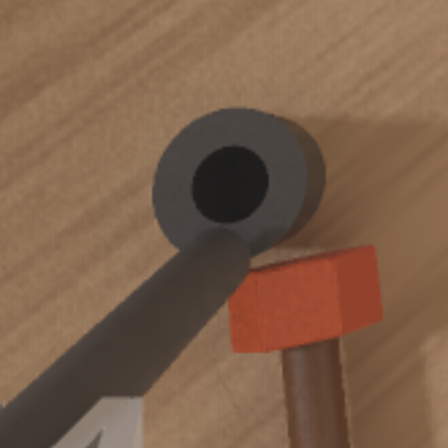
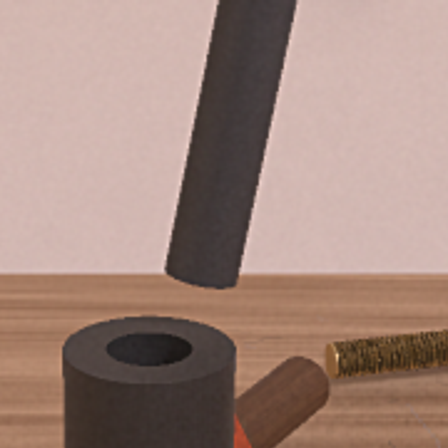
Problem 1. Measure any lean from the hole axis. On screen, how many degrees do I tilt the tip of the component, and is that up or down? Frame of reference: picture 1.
10°, down
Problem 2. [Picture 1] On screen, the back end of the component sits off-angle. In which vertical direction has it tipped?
Down
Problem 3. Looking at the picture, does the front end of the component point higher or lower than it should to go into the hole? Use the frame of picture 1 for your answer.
higher
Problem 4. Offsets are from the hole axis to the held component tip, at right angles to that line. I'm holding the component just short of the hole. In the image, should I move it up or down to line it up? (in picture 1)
up
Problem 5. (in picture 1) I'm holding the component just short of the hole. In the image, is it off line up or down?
down
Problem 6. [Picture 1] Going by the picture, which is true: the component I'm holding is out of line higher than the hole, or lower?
lower
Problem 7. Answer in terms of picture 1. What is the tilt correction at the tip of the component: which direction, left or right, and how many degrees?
Left, 5°
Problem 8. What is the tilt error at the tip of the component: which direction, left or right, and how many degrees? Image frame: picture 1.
Right, 5°
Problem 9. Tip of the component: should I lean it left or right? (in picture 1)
Left.
